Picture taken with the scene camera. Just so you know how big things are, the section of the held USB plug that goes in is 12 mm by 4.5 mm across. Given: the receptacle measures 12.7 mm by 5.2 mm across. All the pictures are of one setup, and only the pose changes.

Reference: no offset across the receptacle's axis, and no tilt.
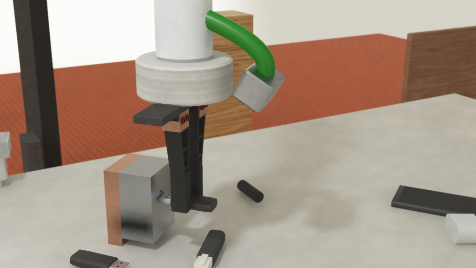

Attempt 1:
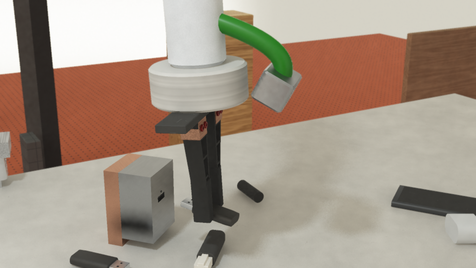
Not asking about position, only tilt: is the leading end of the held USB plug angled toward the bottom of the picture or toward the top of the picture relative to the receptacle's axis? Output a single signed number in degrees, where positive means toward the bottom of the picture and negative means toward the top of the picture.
-10

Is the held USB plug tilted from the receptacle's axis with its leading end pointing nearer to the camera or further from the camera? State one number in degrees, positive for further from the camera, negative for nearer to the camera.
+3

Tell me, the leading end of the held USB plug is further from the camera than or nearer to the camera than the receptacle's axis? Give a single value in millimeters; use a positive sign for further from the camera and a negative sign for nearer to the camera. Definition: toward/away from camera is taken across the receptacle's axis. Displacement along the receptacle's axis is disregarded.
-2.5

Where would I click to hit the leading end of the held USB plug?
(184, 201)

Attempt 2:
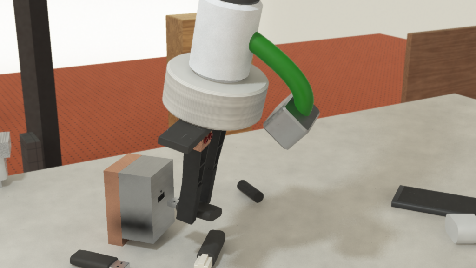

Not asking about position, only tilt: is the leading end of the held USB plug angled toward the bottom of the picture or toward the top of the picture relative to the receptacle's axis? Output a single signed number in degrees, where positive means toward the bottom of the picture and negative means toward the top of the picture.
-6

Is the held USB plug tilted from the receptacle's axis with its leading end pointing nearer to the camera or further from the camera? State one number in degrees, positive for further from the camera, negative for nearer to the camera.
+18

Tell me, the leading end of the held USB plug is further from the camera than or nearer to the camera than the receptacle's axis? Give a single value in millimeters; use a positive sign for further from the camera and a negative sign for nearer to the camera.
-1.5

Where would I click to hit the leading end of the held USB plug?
(171, 201)

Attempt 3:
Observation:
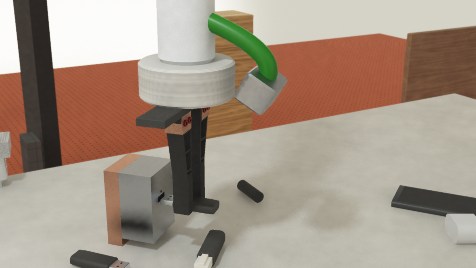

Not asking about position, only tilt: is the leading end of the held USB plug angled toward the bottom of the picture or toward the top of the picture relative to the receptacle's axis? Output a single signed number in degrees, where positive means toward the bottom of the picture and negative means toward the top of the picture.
0

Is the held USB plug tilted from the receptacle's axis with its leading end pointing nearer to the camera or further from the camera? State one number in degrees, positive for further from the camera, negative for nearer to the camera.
0

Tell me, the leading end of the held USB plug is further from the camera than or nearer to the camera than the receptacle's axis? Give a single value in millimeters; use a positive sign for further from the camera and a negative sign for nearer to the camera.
+2.0

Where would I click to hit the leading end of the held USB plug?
(163, 199)

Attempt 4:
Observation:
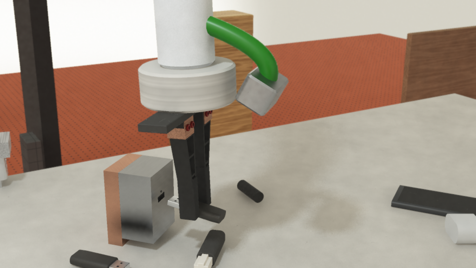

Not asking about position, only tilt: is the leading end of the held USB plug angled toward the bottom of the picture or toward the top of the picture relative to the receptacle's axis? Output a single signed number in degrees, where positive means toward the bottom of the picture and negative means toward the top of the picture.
-8

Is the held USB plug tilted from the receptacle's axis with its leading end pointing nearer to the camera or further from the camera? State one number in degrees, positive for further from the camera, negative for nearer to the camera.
-2

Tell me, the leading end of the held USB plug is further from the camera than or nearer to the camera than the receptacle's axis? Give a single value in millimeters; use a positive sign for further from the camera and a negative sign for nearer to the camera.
+0.6

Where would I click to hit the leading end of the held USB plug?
(170, 200)

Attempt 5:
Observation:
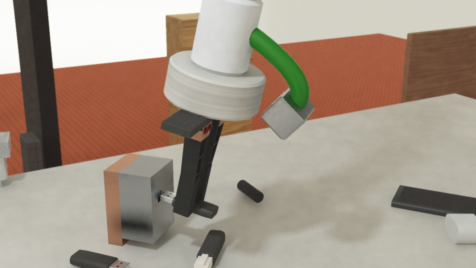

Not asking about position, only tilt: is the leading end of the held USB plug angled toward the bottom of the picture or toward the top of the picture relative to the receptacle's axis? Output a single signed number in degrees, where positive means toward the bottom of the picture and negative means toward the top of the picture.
-9

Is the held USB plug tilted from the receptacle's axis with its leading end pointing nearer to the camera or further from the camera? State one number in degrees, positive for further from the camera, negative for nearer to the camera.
-4

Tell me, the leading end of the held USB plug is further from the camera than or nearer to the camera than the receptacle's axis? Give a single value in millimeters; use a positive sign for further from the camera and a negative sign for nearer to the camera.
-1.1

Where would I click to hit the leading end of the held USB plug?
(163, 195)

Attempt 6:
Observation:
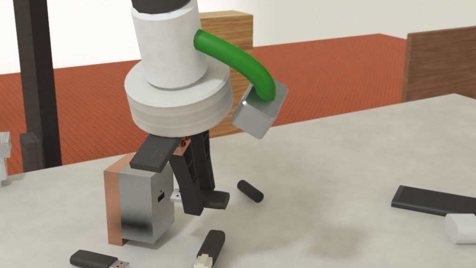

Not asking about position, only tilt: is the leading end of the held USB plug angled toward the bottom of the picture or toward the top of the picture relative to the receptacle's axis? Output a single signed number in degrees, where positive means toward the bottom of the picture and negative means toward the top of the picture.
+2

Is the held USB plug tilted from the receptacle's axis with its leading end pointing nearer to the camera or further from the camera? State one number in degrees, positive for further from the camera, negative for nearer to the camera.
-1

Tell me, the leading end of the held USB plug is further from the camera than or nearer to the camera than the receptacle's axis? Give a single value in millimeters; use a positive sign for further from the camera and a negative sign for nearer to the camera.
-3.1

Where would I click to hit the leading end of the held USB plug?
(172, 194)

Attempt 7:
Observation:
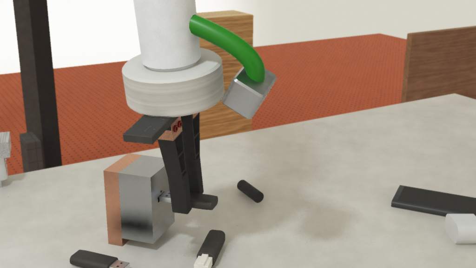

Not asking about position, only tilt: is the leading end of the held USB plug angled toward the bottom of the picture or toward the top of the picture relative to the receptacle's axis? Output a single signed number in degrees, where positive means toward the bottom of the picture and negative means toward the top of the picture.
+1

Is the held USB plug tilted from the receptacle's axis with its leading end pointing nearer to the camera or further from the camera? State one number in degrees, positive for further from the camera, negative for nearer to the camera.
+1

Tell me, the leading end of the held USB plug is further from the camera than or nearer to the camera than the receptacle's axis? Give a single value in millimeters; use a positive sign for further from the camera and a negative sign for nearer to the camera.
+1.3

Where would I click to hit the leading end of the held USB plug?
(162, 196)
